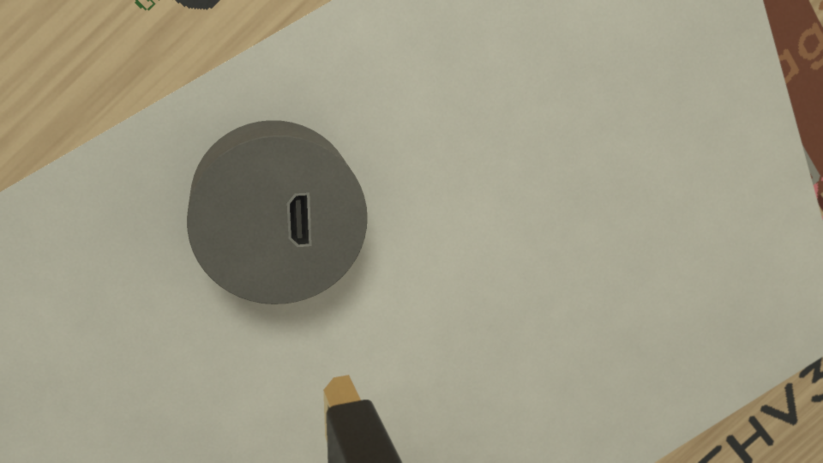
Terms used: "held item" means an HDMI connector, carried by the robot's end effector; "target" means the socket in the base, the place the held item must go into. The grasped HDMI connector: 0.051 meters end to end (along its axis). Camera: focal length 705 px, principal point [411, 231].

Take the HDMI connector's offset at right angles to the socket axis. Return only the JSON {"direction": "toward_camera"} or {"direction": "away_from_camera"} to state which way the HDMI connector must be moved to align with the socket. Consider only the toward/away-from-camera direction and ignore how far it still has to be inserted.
{"direction": "toward_camera"}

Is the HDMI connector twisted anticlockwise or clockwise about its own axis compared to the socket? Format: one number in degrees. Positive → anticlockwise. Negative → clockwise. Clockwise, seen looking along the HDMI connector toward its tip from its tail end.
0

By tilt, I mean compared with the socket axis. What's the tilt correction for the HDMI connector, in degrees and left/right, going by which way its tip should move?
4° right

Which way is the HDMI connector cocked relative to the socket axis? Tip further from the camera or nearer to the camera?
nearer
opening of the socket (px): [299, 220]
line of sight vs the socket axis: 19 degrees
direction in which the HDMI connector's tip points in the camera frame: [-0.33, -0.34, 0.88]
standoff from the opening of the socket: 83.7 mm
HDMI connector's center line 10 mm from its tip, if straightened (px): [345, 445]
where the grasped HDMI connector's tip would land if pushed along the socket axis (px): [292, 245]
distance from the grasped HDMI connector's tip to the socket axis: 7.6 mm
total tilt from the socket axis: 5 degrees
